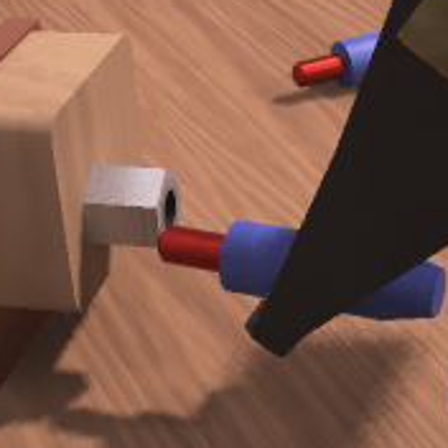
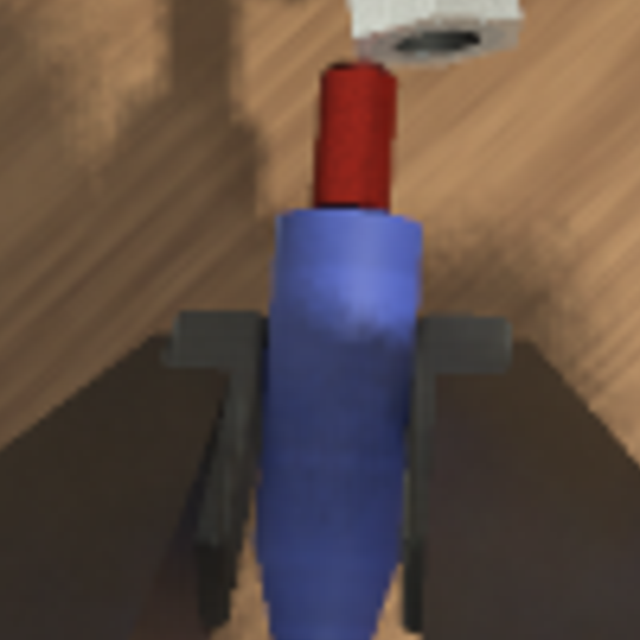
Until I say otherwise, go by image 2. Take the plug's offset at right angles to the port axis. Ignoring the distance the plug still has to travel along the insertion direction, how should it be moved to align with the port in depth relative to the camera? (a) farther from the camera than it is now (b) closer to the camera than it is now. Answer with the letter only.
b

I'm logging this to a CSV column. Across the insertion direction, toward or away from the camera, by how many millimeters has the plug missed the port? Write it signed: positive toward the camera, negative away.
-2

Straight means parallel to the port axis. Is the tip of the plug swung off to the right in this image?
Yes.

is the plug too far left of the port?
yes

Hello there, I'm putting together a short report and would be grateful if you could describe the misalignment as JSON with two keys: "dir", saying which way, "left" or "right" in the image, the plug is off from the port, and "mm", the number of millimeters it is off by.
{"dir": "left", "mm": 5}

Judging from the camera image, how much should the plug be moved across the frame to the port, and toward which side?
5 mm toward the right
